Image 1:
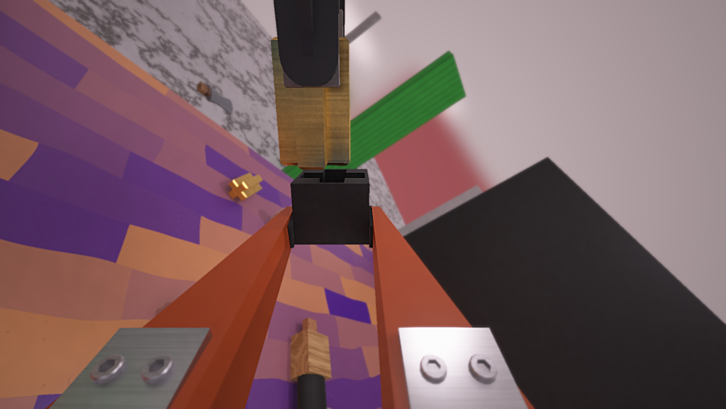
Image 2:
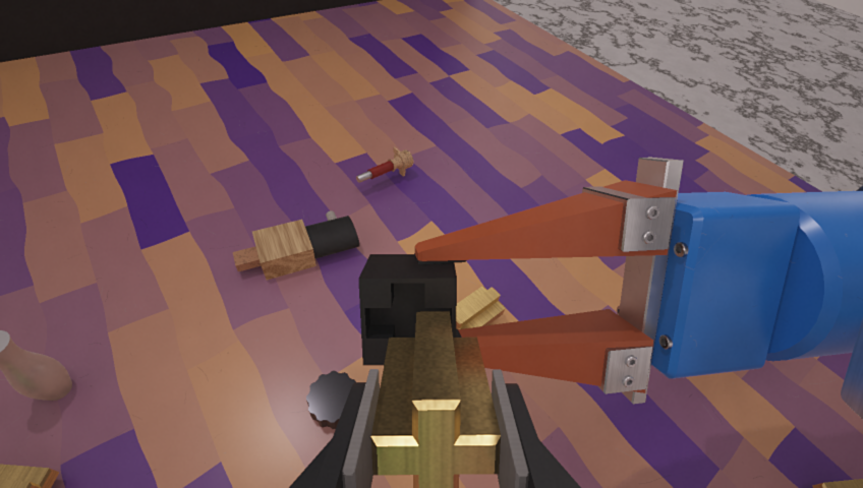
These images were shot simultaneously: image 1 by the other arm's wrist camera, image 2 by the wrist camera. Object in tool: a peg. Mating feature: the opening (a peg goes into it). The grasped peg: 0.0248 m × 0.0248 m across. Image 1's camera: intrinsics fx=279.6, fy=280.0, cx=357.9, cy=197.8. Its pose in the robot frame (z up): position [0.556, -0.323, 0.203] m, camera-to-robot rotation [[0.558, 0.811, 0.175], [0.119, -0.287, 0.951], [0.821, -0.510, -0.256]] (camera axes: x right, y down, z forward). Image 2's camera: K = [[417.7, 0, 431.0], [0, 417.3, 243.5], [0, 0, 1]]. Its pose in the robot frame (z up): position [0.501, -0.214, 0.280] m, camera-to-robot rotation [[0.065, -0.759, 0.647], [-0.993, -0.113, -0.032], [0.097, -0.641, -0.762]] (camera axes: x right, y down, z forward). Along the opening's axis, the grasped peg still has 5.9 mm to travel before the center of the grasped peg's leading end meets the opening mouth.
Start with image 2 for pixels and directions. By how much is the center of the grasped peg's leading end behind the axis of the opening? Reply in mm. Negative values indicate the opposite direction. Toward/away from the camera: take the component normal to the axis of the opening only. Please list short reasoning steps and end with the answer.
Image 2: tip at [433, 349], opening at [408, 323]
Image 1: tip at [316, 163], opening at [333, 175]
Let g be the gap along the axis, d the offset away from image 2's camera, and s the offset to the right in image 2
s ≈ 7.5 mm
In image 2 it looks 6.7 mm out along the axis: 0.45 g + 0.89 d - 0.06 s = 6.7
In image 1 it looks 4.4 mm out along the axis: 0.98 g + 0.03 d - 0.21 s = 4.4
Solving: g = 5.9 mm, d = 5.0 mm
Answer: 5.0
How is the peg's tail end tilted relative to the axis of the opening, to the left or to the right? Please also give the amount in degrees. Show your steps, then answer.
Tip at [433, 349]
30 mm back along its center line: [435, 419]
If it were straight, that would be at [433, 420]
The difference has a component of 1.5 px to the right
At about 4.59 px/mm, that's 1.5 / 4.59 = 0.3 mm
Its tail end leans asin(0.3 / 30) = 1° that way, so its tip points to the left
Answer: 1° right
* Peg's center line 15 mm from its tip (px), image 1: [315, 122]
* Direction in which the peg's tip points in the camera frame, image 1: [0.00, 0.95, 0.30]
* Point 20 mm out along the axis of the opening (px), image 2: [404, 359]
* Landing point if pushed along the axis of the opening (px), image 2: [432, 339]
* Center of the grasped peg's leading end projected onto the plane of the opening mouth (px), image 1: [317, 179]
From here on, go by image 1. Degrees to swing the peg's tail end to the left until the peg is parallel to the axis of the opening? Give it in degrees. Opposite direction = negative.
0
